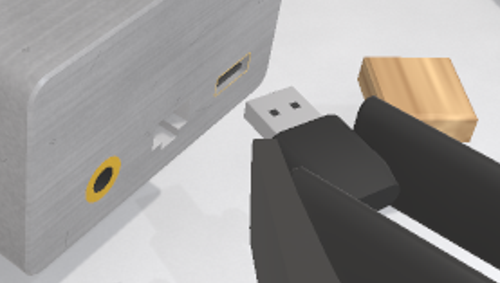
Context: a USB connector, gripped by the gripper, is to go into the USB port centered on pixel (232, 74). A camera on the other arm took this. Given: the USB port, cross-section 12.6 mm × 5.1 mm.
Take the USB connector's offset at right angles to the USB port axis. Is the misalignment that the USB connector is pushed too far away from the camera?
No

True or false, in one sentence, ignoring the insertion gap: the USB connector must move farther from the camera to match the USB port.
True, it must move farther from the camera.

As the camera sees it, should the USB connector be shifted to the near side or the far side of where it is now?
the far side

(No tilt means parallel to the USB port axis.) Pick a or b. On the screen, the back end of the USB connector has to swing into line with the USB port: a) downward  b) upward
b

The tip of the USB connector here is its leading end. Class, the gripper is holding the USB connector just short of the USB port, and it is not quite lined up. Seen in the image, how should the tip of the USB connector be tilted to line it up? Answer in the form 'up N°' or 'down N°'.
down 13°

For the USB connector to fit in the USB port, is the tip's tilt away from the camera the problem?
Yes
